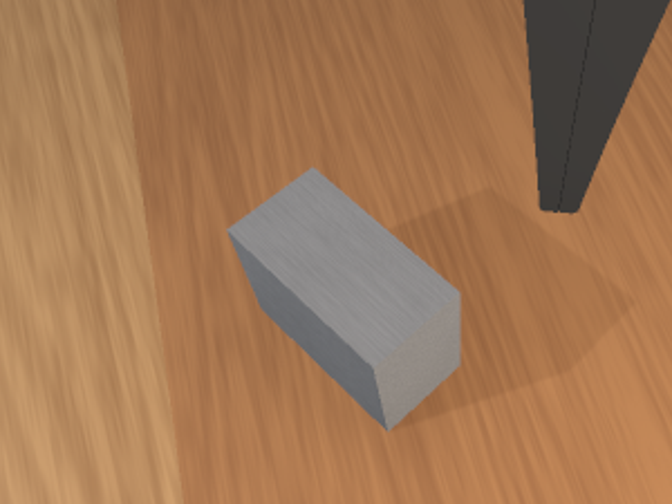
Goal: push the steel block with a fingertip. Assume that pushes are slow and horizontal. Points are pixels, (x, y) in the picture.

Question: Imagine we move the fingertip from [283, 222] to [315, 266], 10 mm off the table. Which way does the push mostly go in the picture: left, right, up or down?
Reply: down

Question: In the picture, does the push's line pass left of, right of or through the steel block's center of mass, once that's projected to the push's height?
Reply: Through it

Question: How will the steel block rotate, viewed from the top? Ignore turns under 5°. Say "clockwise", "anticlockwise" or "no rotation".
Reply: no rotation
